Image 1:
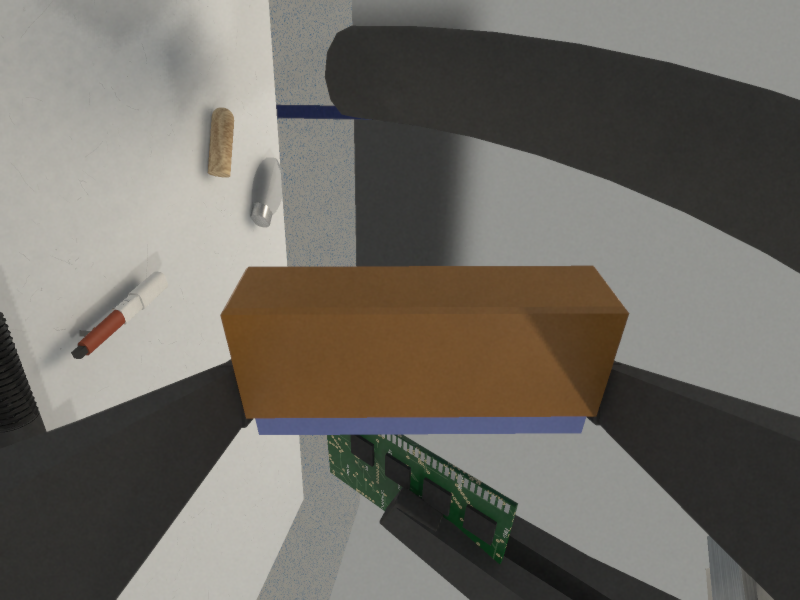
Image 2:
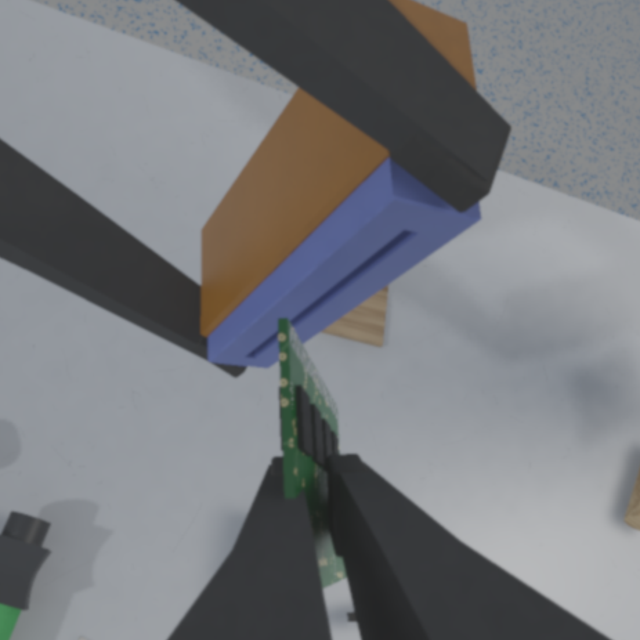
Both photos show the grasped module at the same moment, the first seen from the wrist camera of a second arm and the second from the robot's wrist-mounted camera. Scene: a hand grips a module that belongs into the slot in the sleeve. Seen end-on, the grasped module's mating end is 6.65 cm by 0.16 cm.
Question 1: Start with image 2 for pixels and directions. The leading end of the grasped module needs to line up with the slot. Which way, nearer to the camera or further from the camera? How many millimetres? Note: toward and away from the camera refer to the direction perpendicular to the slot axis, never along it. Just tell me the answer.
2.6 mm nearer
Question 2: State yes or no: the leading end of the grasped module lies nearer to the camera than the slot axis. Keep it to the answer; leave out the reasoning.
No
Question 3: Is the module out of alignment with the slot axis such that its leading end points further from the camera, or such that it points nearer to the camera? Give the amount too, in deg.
2 degrees nearer
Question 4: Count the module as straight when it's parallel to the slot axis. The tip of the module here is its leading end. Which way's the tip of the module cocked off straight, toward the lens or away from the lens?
Toward
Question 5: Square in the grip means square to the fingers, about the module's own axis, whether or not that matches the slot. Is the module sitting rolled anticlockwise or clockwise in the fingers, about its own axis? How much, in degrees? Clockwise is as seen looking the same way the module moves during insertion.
11 degrees anticlockwise
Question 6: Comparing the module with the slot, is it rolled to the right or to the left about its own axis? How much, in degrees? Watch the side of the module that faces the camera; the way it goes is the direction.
37 degrees left
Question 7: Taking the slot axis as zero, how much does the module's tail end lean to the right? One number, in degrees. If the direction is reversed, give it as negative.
0
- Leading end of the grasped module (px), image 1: [409, 440]
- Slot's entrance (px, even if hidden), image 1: [419, 410]
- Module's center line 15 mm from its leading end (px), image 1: [407, 473]
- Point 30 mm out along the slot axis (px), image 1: [416, 481]
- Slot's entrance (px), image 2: [313, 308]
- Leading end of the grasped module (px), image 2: [314, 372]
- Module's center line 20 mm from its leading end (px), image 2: [319, 470]
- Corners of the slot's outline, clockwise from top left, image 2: [244, 357], [404, 229], [418, 233], [254, 358]
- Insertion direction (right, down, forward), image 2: [-0.04, -0.96, 0.29]
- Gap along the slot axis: 12.9 mm
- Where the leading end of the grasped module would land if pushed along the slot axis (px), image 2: [311, 313]
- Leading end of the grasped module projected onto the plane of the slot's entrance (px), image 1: [409, 408]
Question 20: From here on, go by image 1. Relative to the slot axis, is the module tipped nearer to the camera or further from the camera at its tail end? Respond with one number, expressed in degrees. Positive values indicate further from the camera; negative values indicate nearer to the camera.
1
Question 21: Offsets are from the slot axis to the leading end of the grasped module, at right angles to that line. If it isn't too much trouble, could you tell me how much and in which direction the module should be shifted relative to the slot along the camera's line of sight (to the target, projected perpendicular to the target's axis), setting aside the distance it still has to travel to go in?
0.8 mm toward the camera
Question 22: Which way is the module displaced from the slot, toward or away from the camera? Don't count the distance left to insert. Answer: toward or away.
away
